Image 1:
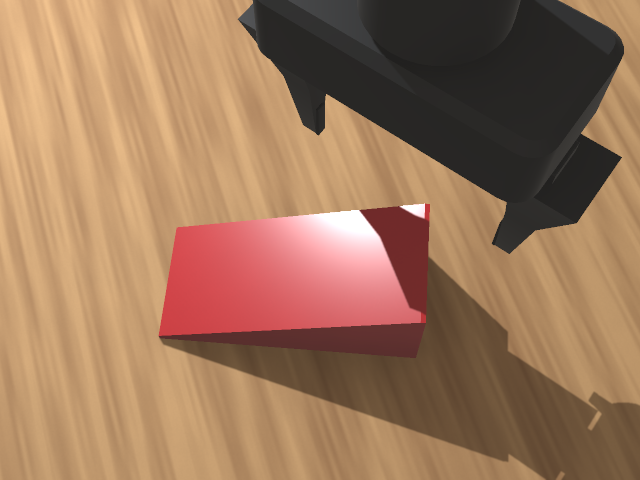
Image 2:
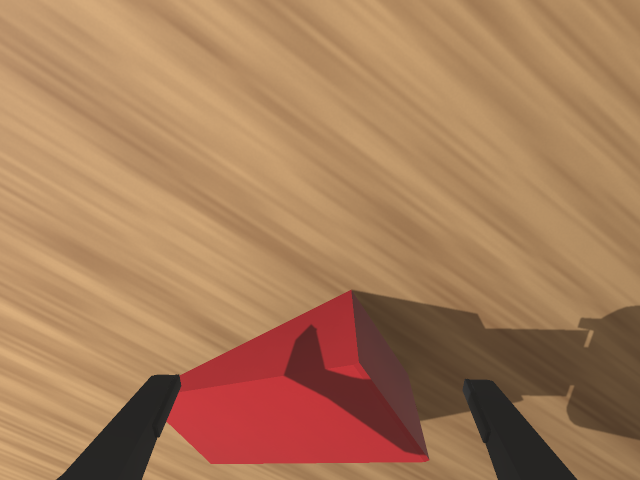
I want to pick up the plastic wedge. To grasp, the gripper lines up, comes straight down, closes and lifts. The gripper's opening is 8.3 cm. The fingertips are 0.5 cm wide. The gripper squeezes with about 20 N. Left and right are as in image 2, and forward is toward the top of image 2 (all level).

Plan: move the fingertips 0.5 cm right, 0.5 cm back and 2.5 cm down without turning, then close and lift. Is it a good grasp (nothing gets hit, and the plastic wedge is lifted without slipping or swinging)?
No

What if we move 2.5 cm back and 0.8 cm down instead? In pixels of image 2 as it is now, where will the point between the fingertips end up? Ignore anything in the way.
(321, 421)
